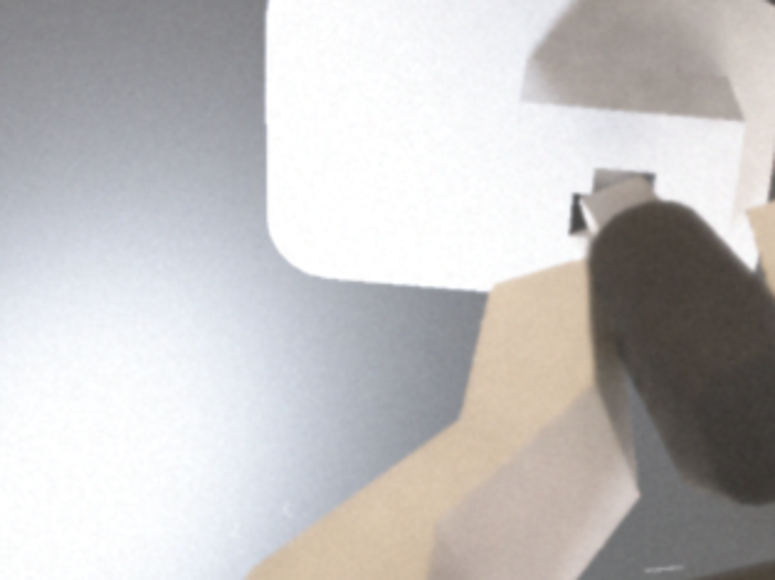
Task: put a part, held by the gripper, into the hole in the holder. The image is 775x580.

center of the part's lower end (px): [627, 237]
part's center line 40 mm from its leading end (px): [743, 409]
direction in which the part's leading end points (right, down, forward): [-0.12, -0.28, 0.95]
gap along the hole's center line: 16.6 mm
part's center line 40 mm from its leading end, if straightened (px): [645, 466]
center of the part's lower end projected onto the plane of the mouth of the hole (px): [622, 179]
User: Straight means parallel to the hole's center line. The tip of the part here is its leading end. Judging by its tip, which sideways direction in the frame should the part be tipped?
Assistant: Right
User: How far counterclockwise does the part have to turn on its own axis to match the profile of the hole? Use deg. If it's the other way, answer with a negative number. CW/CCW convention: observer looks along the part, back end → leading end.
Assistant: -23.2
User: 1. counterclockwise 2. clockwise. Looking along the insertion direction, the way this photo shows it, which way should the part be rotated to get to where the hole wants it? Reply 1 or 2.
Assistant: 2
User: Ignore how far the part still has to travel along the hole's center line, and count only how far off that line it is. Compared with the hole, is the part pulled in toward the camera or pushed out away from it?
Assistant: Pulled in
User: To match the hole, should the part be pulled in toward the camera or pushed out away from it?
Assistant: Pushed out
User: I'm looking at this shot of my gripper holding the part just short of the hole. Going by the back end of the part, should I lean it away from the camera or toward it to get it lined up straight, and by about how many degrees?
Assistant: Away from the camera, 5.4°
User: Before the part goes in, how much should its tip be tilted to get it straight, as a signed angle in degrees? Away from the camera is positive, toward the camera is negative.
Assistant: -5.4°
